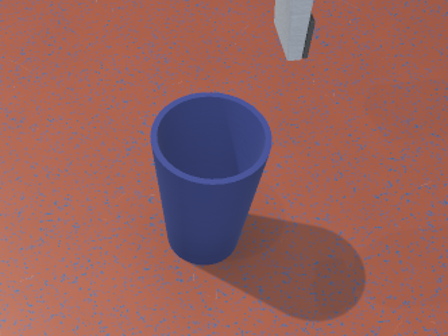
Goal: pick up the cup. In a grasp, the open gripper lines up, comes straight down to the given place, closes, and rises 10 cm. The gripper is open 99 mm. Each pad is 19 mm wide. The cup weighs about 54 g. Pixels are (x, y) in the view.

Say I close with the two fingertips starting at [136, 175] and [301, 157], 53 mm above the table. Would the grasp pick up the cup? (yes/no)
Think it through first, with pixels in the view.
Way in: clear.
The fingers overlap it by 42 mm from their tips.
Width at the pads: 57 mm
Once gripped, the pads press on it about 10° from head-on.
Weight: about 54 g
Center of mass: [206, 191], 12 mm horizontally from the middle of where it's gripped
The pads can hold that.
Answer: yes
